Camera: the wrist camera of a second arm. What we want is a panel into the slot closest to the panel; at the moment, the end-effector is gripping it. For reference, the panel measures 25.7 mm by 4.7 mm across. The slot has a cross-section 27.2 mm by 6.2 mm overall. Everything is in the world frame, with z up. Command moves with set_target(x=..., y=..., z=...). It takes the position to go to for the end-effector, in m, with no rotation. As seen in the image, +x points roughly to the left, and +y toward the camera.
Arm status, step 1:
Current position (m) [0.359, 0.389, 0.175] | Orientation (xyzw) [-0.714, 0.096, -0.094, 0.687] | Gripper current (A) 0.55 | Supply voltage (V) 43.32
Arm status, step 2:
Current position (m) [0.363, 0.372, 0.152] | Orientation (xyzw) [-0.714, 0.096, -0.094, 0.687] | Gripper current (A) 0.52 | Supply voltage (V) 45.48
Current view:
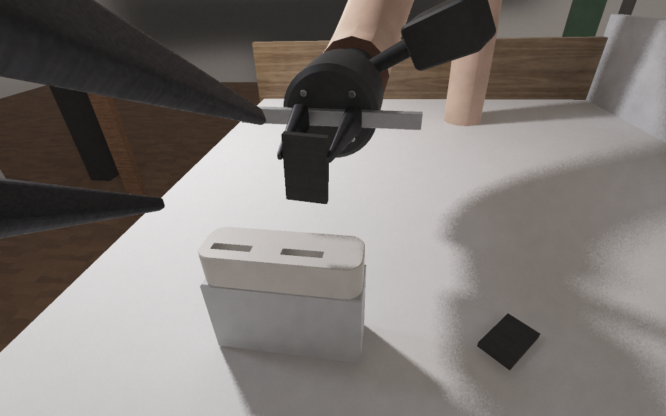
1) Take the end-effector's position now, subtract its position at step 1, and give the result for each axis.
[0.004, -0.017, -0.023]
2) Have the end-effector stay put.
set_target(x=0.363, y=0.372, z=0.152)
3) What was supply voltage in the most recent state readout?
45.48 V
